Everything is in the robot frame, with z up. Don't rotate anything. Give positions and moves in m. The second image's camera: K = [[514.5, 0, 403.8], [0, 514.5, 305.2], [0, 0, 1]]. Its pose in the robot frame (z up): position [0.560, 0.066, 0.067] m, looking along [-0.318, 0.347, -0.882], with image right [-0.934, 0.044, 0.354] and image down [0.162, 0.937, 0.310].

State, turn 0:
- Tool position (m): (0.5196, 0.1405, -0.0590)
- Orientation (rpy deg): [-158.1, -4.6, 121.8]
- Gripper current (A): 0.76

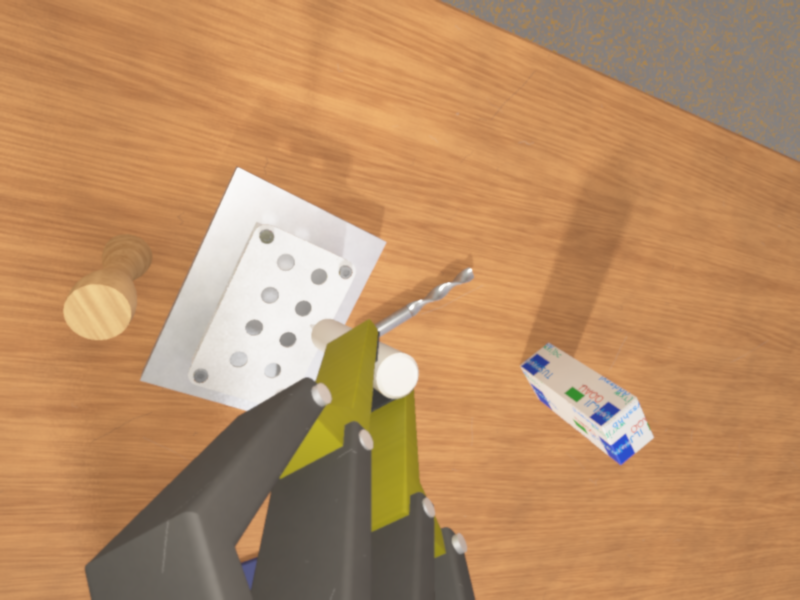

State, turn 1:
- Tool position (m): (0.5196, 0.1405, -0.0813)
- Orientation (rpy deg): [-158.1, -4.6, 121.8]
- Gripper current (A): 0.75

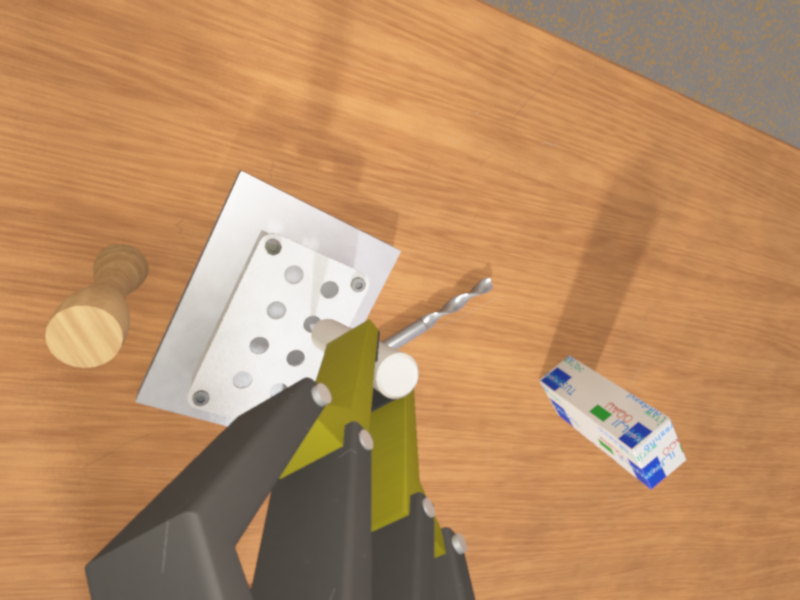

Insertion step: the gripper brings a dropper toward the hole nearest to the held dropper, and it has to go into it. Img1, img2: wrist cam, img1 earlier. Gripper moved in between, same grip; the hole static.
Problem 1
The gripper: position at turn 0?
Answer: (0.5196, 0.1405, -0.0590)
